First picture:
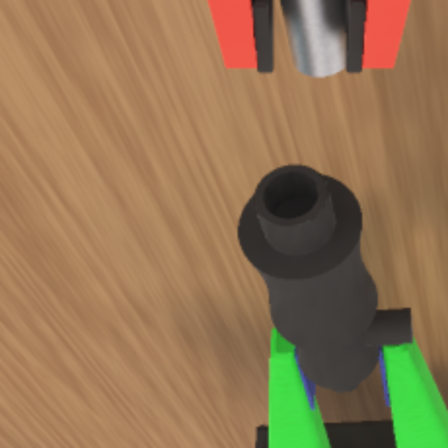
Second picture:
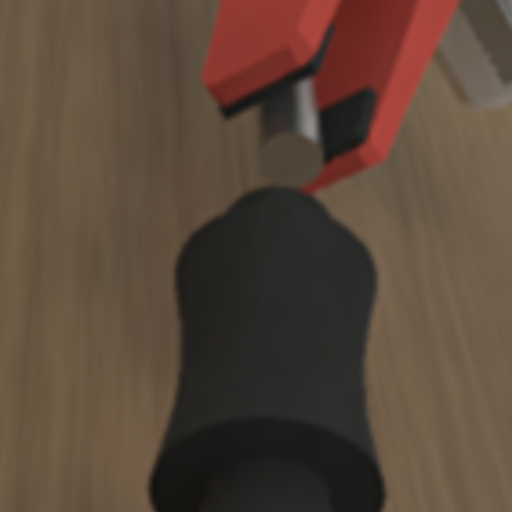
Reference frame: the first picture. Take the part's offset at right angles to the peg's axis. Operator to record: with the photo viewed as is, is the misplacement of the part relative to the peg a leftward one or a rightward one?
Leftward
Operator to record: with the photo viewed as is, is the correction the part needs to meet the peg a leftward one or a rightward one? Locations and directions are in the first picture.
Rightward
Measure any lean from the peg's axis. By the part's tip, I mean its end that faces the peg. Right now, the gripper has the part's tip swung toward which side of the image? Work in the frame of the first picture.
Left
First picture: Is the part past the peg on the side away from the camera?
No
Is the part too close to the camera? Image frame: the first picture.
Yes.
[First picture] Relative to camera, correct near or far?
Far
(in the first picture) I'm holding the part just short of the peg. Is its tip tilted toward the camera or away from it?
Toward the camera.
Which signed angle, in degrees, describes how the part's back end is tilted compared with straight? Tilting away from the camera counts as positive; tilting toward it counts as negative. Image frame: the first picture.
+5.1°
